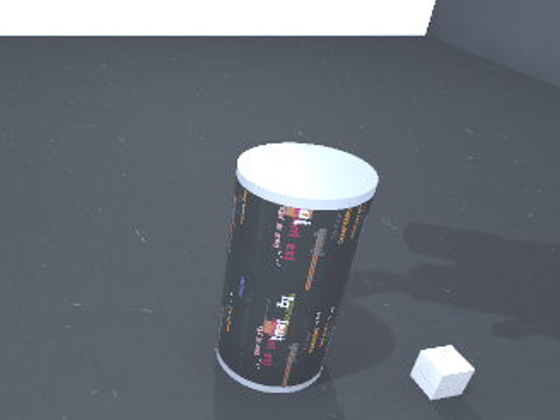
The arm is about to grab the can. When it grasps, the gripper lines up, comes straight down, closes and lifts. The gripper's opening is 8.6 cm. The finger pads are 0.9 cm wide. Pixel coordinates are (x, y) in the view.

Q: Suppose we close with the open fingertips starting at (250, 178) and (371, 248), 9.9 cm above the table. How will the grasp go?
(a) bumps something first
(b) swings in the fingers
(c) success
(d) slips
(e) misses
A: c
